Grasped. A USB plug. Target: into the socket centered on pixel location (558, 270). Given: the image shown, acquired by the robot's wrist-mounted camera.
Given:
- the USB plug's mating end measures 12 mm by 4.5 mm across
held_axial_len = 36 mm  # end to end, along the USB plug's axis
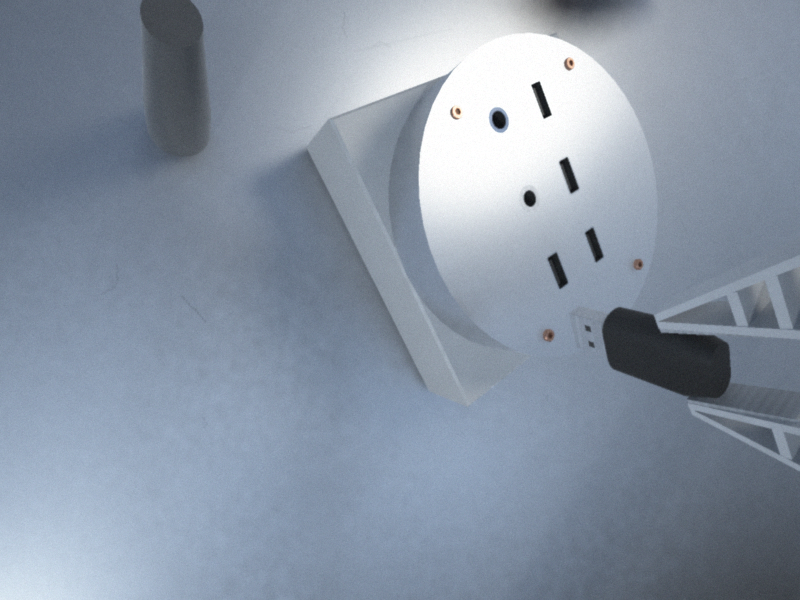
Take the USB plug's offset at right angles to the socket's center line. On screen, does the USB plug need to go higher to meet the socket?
Yes
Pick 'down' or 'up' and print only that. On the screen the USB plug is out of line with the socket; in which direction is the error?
down
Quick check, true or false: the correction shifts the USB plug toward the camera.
False
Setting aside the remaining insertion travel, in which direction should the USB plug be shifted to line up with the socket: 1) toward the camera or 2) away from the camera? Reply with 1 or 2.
2
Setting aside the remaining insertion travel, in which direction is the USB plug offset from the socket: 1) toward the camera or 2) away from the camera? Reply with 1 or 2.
1
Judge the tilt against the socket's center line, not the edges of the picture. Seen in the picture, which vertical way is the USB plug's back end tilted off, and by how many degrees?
Down, 10.7°
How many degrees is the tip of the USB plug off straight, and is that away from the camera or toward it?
3.2°, toward the camera
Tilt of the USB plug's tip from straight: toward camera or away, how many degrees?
Toward, 3.2°
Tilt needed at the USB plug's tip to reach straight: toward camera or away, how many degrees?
Away, 3.2°
